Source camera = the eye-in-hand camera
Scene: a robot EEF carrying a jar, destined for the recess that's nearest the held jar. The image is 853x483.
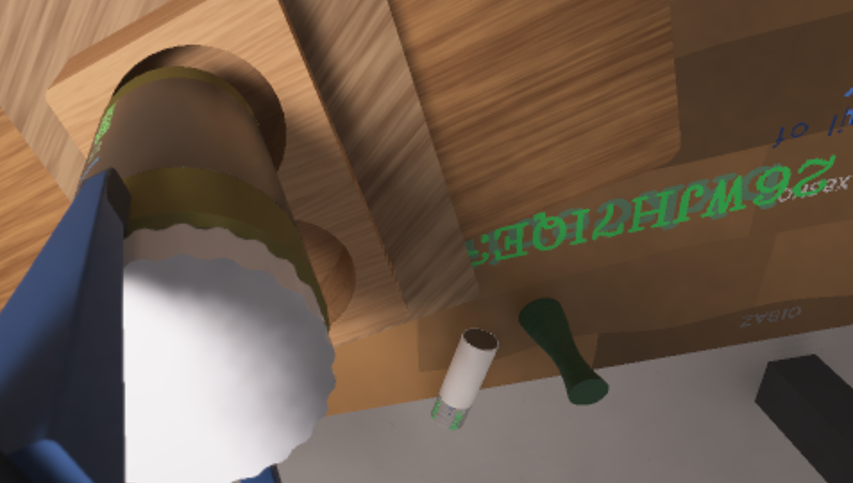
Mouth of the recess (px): (195,139)
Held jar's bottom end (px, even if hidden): (179,150)
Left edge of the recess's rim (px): (105,123)
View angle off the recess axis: 23.4°
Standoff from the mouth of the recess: 5 mm
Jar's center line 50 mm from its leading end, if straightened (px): (168,214)
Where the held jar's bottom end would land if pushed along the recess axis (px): (180,145)

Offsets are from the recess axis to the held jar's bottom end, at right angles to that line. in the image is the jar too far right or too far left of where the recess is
too far left

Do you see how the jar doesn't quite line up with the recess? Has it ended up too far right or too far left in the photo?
It's ended up too far left.

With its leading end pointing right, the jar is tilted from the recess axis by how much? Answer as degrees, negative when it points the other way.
-3.9

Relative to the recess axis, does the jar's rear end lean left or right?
Right

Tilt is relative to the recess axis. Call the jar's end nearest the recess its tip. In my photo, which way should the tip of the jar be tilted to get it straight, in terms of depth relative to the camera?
Toward the camera

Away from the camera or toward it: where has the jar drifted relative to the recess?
Away from it

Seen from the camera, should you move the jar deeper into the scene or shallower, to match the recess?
Shallower
